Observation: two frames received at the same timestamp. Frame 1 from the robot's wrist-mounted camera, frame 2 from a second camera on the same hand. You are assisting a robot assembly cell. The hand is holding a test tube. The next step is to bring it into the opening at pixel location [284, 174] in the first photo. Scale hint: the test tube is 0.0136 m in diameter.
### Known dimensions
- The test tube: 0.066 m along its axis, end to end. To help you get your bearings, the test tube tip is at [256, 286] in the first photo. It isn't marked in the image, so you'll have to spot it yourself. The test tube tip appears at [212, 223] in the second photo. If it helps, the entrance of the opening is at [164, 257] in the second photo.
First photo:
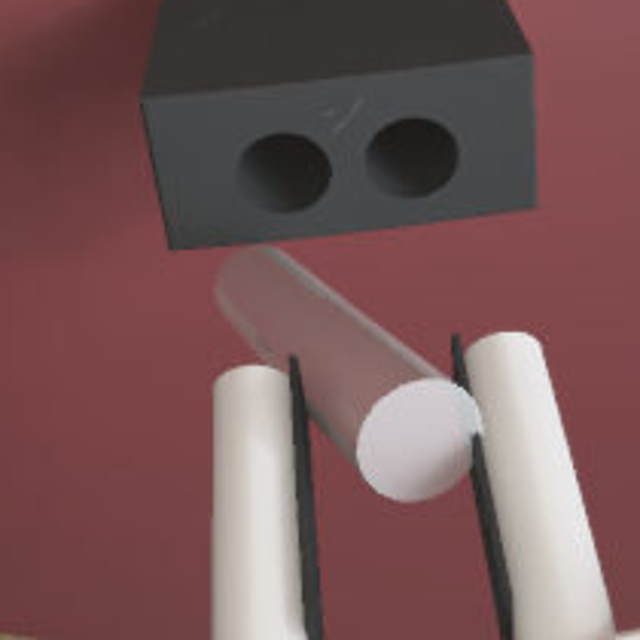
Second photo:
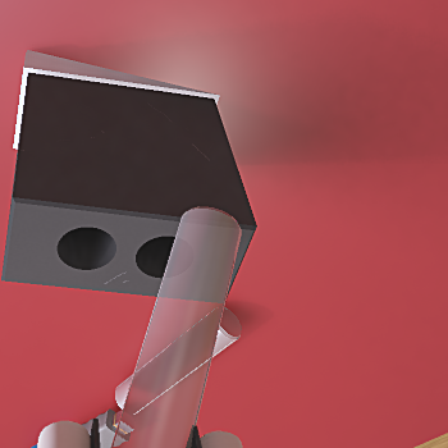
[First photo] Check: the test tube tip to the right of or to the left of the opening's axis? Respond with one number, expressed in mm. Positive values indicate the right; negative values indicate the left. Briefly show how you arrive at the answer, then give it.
Tip at [256, 286], opening at [284, 174]
Gap along the axis ≈ 4.9 mm
Pushed straight in, it lands at [257, 267]
Its miss has a component of 27.6 px to the left
Scale that way ≈ 6.49 px/mm
Offset = 27.6 / 6.49 = 4.3 mm
Answer: -4.3

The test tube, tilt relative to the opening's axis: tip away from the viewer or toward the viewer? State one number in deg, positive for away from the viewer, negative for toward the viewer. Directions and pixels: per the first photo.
22

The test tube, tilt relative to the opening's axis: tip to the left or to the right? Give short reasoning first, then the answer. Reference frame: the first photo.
Tip at [256, 286]
50 mm back along its center line: [366, 391]
If it were straight, that would be at [255, 528]
The difference has a component of 111.5 px to the right
At about 8.68 px/mm, that's 111.5 / 8.68 = 12.8 mm
Its back end leans asin(12.8 / 50) = 15° that way, so its tip points to the left
Answer: left

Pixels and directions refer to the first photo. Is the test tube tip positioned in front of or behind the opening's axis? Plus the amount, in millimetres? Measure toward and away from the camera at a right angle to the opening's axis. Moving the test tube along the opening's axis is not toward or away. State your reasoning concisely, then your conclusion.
The first photo: tip at [256, 286], opening at [284, 174]
The second photo: tip at [212, 223], opening at [164, 257]
Let g be the gap along the axis, d the offset away from the first photo's camera, and s the offset to the right in the first photo
s ≈ -4.3 mm
In the first photo it looks 17.5 mm out along the axis: 0.52 g + 0.86 d + 0.02 s = 17.5
In the second photo it looks -6.1 mm out along the axis: 0.72 g - 0.62 d - 0.31 s = -6.1
Solving: g = 4.8 mm, d = 17.6 mm
Answer: behind, 17.6 mm

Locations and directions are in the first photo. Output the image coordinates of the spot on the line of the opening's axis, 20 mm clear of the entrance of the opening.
[286, 249]

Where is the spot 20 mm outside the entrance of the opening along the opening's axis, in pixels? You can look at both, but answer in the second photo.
[175, 323]

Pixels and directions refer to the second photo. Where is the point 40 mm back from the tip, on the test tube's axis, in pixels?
[165, 395]

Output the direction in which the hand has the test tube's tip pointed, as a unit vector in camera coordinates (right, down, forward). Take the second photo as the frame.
[0.33, -0.74, 0.59]

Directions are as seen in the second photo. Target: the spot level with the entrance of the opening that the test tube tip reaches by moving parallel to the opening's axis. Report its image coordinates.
[208, 208]

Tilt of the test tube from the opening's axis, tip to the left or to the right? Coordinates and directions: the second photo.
right

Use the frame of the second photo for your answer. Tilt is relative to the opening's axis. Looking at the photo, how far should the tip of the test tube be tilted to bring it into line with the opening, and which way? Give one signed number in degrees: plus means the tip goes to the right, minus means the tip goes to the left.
-24°
